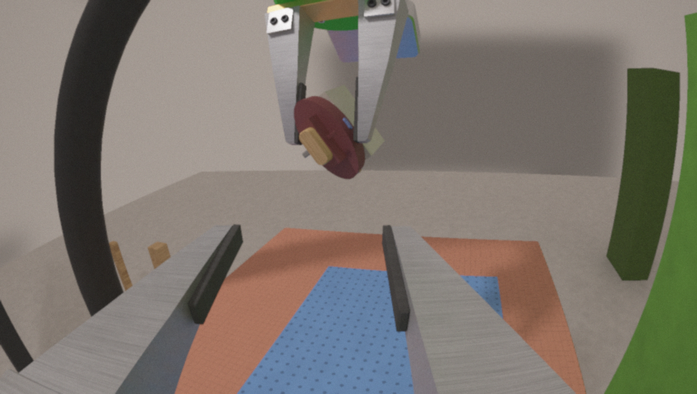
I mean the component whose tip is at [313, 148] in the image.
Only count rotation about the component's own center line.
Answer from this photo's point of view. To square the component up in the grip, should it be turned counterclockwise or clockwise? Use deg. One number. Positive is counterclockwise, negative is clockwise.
-31.4
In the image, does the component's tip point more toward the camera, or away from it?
Toward
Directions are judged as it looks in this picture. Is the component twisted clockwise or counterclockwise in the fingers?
Counterclockwise
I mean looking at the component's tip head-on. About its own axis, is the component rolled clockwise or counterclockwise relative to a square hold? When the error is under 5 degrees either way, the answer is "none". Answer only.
Counterclockwise
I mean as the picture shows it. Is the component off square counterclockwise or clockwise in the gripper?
Counterclockwise
